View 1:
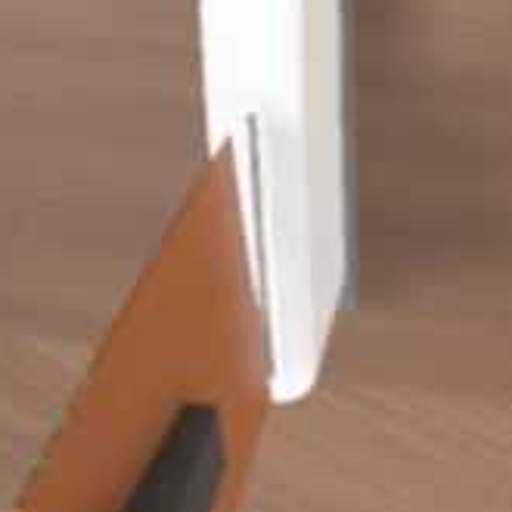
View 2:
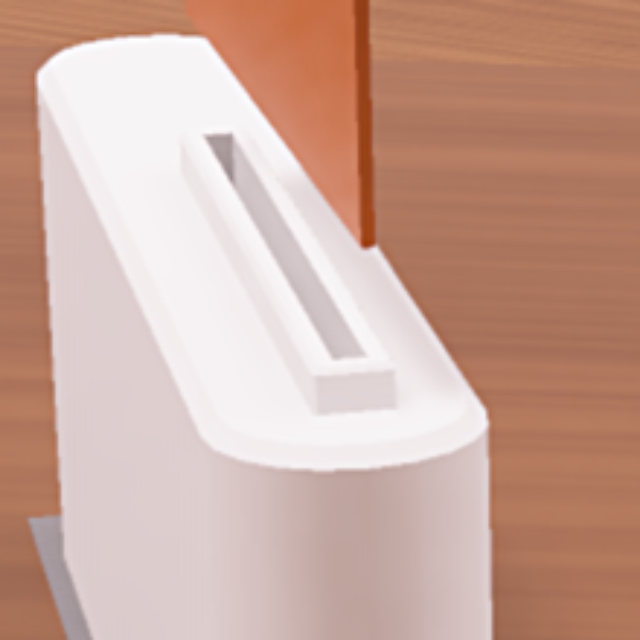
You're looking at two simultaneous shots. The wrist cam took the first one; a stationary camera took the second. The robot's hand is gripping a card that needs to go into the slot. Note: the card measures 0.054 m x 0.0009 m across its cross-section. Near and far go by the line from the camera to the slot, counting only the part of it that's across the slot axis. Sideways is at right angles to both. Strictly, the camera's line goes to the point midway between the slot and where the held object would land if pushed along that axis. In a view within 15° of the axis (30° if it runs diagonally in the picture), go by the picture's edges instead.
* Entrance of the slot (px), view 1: [260, 254]
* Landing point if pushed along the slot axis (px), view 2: [277, 235]
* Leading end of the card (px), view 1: [251, 272]
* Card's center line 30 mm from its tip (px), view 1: [206, 378]
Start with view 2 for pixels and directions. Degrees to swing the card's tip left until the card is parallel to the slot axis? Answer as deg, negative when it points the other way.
-0.2
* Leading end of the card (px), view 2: [272, 123]
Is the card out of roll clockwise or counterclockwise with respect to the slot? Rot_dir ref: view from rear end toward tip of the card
Counterclockwise
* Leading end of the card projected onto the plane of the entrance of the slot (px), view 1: [260, 252]
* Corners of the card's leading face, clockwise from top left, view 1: [228, 139], [234, 139], [273, 387], [268, 387]
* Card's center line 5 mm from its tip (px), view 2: [270, 47]
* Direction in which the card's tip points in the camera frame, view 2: [0.04, 0.91, 0.42]
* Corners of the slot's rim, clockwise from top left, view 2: [201, 134], [232, 132], [368, 356], [331, 359]
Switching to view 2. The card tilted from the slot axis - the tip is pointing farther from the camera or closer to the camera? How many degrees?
Farther, 2.5°
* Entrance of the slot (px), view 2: [277, 236]
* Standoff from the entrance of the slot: 7.4 mm
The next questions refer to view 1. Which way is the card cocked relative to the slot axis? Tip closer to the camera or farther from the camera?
Closer
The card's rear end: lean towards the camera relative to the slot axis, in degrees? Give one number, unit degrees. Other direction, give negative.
-2.3
